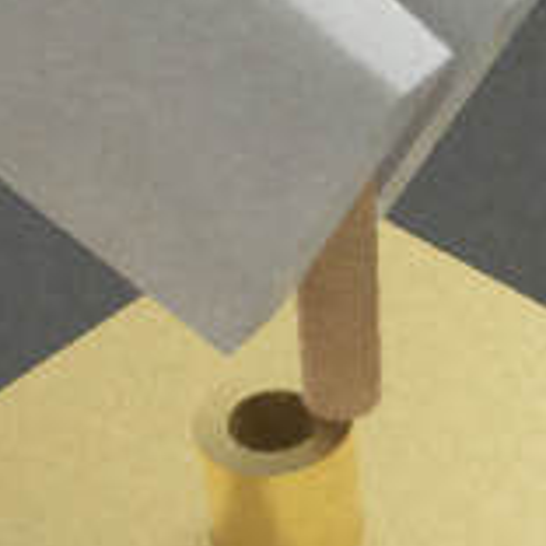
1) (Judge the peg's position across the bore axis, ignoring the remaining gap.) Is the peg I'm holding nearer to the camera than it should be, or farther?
It's farther than it should be.
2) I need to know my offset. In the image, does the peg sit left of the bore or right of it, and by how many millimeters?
Right of it, 3.8 mm
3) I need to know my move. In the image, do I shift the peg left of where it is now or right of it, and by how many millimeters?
Left of it, 3.8 mm
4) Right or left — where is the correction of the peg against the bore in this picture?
Left
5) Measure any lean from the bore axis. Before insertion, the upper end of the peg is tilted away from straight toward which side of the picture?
Right
